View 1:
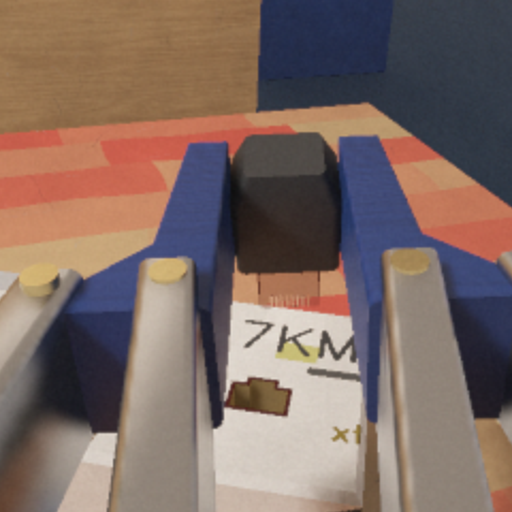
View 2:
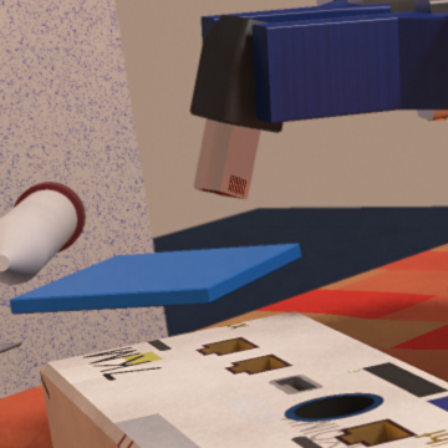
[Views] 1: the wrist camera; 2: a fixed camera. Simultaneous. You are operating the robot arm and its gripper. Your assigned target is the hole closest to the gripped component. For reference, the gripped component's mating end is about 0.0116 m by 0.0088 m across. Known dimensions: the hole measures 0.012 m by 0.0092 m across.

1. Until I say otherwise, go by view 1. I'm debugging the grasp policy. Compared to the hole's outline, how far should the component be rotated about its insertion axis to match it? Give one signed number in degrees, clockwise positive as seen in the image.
10°
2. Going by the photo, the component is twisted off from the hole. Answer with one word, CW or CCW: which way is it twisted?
CCW
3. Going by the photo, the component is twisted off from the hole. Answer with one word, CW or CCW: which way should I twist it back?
CW
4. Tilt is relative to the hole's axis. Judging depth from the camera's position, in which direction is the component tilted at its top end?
Toward the camera's position
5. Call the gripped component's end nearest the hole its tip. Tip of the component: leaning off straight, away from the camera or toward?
Away
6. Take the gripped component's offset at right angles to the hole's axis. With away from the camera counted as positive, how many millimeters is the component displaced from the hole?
-5.1 mm
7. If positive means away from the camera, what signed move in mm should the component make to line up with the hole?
+5.1 mm
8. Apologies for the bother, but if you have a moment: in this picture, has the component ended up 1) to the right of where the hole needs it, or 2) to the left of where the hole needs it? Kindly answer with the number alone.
1
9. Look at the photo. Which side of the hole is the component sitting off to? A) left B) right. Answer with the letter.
B
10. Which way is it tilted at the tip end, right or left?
right
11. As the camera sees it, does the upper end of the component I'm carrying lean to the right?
No
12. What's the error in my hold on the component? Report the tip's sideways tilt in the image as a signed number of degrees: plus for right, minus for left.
4°
